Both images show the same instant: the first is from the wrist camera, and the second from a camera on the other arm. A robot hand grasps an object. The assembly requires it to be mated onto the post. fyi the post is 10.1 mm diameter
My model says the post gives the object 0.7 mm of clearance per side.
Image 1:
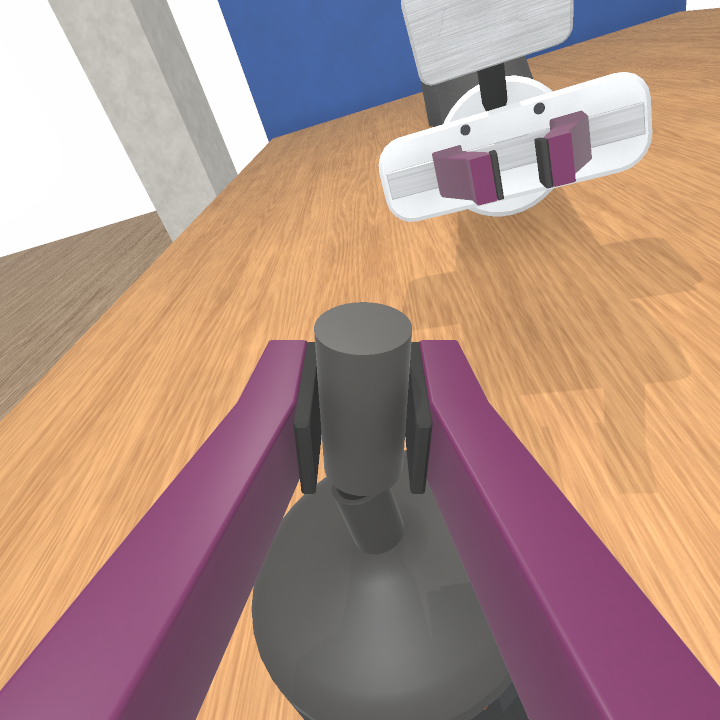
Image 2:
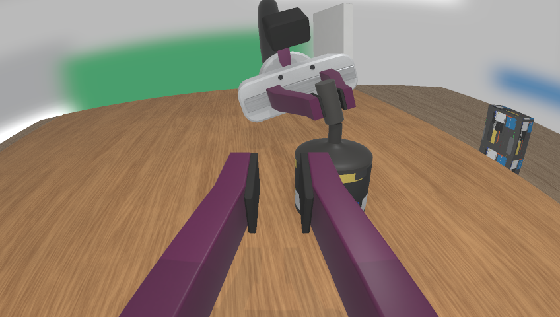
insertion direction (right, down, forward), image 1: [0.27, 0.81, 0.52]
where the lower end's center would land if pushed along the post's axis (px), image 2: (334, 123)
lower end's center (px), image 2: (334, 121)
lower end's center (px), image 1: (363, 464)
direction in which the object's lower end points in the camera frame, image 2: [0.30, 0.86, 0.40]
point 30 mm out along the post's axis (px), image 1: (300, 343)
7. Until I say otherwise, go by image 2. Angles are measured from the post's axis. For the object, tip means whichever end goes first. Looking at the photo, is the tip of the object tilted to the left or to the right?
To the right.
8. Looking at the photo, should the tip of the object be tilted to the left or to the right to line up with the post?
To the left.
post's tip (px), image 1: (358, 481)
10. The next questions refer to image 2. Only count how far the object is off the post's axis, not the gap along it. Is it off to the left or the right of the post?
left
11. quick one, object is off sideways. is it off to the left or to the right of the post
to the left
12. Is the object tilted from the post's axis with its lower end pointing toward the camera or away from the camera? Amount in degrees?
away, 4 deg
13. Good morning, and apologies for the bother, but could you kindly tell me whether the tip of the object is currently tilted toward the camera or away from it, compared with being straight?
Away
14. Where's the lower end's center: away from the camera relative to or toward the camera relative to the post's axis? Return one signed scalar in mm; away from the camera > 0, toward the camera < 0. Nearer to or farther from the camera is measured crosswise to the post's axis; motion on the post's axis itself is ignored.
-2
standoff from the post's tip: 2 mm
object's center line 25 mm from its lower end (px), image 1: (363, 350)
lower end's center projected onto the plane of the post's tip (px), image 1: (366, 472)
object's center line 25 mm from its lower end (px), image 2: (326, 87)
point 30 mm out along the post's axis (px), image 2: (337, 81)
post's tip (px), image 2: (335, 122)
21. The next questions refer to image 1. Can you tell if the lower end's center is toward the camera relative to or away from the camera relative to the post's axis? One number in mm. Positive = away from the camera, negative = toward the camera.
1
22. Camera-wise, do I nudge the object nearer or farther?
nearer
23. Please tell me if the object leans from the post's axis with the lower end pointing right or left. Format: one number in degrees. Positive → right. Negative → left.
-14
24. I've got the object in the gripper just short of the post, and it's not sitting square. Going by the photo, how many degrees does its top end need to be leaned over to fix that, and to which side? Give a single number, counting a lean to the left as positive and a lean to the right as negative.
14°
